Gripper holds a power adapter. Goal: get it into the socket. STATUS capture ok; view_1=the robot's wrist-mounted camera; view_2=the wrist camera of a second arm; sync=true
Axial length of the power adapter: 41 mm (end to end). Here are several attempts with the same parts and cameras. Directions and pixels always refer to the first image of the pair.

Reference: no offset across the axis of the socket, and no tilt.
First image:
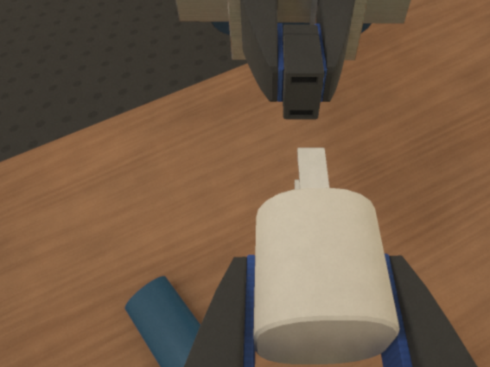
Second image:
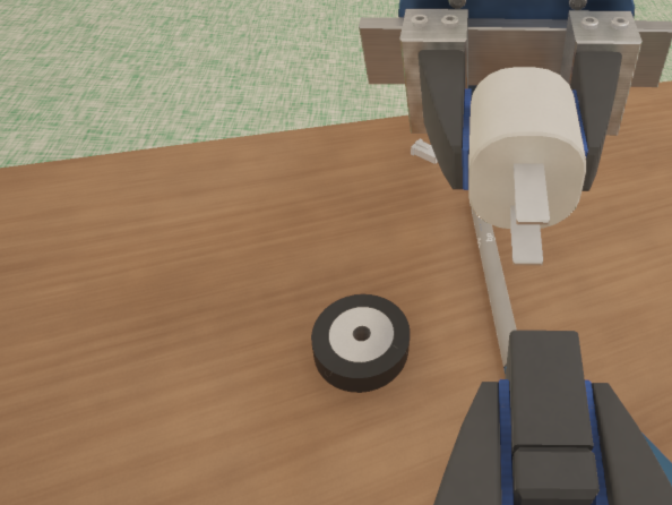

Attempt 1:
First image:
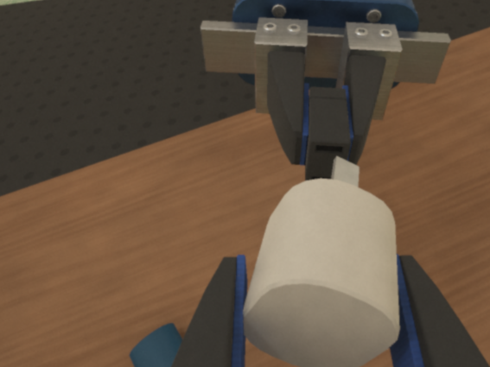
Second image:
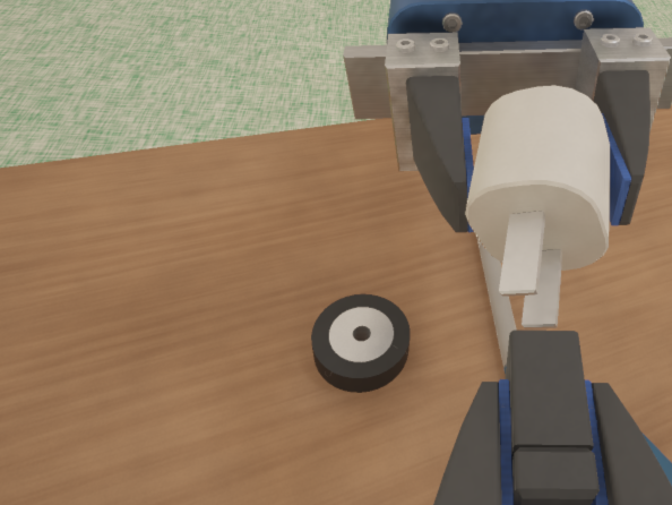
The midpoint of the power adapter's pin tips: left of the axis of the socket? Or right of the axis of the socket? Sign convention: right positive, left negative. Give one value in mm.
1.9
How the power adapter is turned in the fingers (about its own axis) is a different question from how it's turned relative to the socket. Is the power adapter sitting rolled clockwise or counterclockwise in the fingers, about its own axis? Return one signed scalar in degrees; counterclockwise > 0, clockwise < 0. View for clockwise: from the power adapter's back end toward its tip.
-22
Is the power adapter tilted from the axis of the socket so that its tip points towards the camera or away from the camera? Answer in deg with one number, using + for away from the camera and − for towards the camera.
8
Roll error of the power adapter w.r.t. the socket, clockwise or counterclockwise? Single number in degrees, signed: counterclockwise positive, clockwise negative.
-21
